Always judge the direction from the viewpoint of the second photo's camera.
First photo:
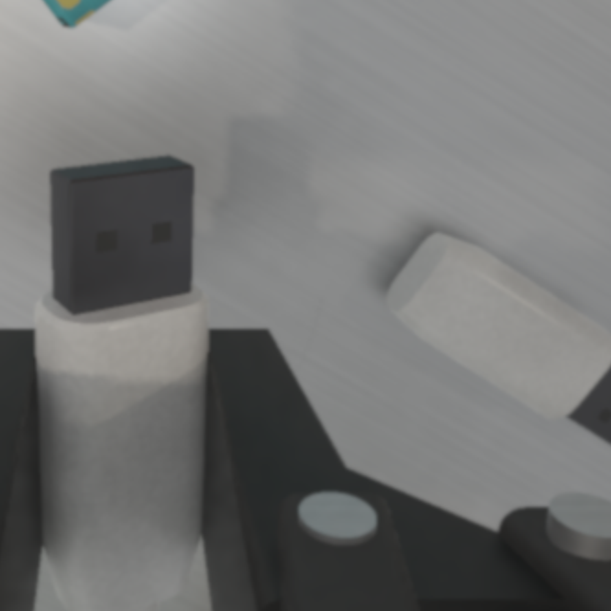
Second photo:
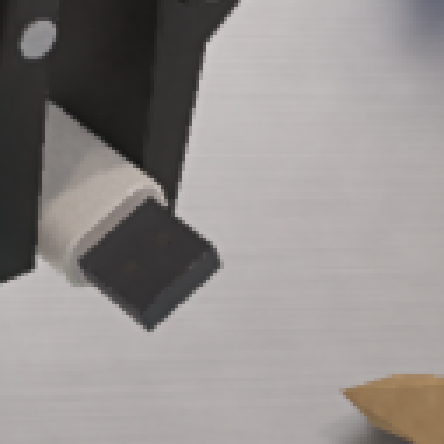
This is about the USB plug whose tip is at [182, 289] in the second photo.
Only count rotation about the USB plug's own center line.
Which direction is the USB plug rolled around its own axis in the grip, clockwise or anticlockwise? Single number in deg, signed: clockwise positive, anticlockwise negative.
-27
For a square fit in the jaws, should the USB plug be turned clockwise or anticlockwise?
Clockwise
